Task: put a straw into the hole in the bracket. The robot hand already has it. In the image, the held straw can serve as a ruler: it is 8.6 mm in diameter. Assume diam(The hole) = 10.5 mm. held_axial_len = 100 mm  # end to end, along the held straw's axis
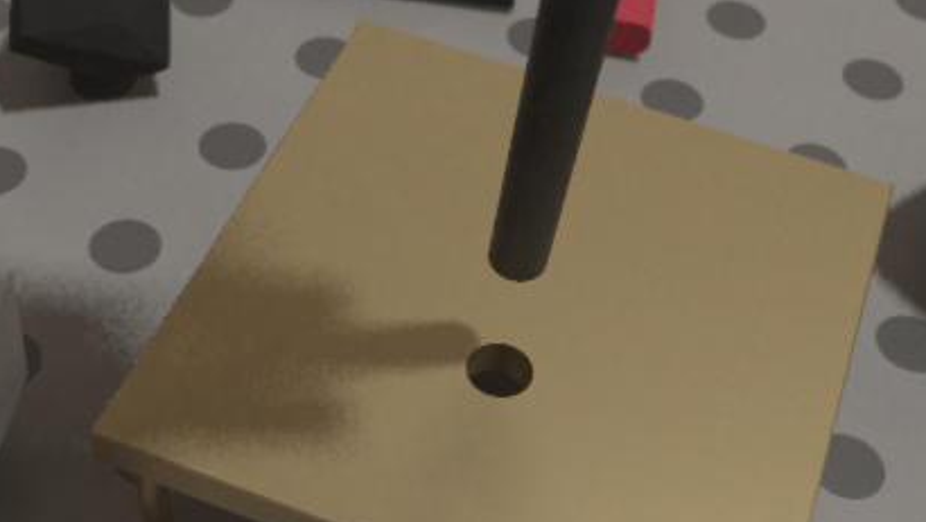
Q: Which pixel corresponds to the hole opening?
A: [499, 370]
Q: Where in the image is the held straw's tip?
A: [517, 257]
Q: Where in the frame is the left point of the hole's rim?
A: [466, 363]
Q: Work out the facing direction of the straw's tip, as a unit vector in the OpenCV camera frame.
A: [-0.07, 0.48, 0.88]
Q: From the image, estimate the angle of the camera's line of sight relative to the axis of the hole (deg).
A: 38
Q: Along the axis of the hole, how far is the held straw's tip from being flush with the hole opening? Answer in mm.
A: 21.7 mm
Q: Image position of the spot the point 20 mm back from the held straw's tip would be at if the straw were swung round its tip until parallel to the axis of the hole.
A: [538, 153]
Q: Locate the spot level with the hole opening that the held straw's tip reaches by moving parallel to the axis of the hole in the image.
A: [499, 350]
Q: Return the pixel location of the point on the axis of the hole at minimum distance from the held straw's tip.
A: [518, 276]
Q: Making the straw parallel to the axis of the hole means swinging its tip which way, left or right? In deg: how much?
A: 1 degree right
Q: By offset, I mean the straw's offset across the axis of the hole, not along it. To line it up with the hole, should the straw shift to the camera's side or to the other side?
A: the camera's side
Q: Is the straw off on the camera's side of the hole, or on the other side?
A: the other side
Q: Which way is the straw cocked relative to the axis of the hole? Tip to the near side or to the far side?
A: far side
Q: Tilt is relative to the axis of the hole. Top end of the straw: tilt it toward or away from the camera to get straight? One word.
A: away
